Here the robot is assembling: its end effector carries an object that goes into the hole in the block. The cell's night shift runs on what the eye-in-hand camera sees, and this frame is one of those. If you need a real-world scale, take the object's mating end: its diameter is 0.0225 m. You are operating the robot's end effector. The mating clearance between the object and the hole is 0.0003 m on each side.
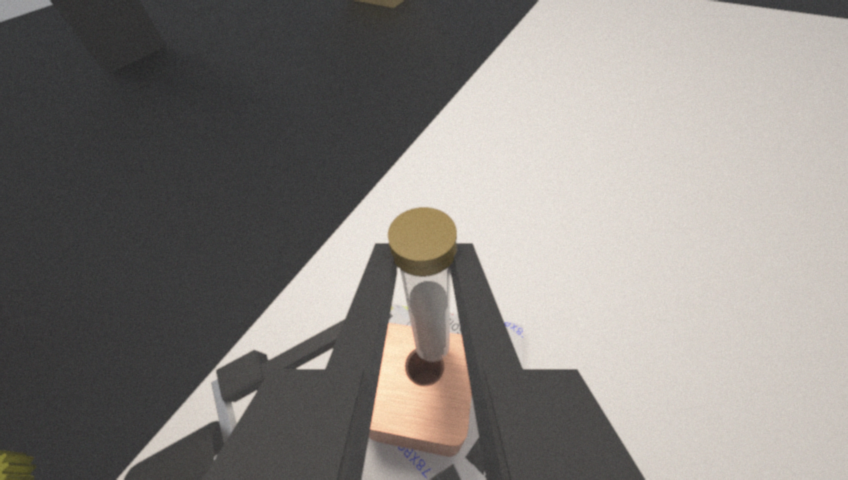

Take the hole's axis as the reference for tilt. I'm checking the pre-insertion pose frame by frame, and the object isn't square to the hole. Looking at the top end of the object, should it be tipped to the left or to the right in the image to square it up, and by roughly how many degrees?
To the right, about 2°
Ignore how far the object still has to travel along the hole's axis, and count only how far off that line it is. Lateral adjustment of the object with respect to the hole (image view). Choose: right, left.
Left
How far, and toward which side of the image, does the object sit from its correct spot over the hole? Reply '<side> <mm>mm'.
right 5.8mm
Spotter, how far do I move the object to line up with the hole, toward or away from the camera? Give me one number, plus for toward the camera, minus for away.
+8.5 mm
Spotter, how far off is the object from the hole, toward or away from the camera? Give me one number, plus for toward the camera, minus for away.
-8.5 mm
